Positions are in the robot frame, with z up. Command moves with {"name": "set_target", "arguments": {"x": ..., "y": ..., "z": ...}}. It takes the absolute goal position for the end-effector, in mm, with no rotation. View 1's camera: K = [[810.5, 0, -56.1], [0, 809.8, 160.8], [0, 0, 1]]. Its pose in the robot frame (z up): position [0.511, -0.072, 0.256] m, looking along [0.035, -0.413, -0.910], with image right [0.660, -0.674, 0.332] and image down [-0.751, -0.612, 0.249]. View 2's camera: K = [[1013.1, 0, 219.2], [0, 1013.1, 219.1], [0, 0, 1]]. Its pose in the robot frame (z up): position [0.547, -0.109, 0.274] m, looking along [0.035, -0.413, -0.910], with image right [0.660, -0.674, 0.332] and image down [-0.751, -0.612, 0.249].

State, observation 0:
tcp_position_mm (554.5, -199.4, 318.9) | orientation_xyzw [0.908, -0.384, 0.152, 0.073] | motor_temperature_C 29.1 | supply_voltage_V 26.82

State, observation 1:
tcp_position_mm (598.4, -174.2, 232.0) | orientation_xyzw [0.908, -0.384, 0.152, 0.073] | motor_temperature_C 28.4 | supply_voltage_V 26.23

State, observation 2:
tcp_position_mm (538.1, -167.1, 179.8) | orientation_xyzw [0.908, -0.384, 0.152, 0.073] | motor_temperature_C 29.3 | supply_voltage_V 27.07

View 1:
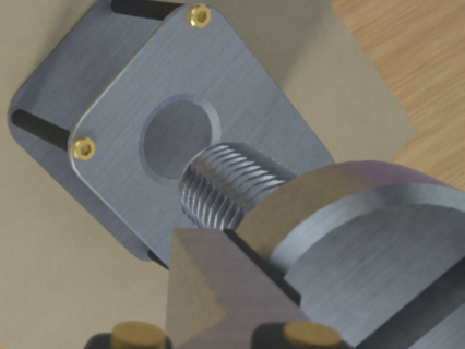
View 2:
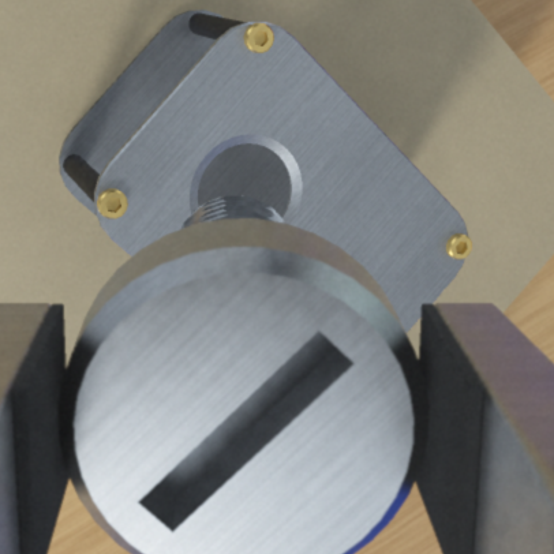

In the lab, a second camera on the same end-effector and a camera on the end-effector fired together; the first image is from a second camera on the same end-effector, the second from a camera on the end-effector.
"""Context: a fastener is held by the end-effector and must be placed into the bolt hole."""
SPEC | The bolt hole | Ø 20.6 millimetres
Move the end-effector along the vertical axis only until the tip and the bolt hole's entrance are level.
{"name": "set_target", "arguments": {"x": 538.1, "y": -167.1, "z": 140.8}}

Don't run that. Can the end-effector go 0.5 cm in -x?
{"name": "set_target", "arguments": {"x": 533.1, "y": -167.1, "z": 179.8}}
